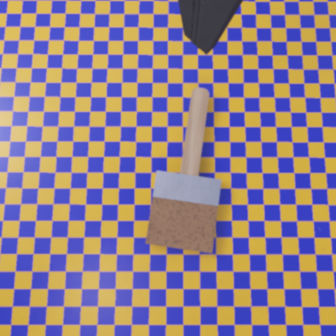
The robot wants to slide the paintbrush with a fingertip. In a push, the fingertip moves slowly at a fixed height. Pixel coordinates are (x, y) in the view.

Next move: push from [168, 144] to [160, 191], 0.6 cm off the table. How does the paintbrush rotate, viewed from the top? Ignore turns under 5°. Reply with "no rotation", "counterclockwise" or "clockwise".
counterclockwise

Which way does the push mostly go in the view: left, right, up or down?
down
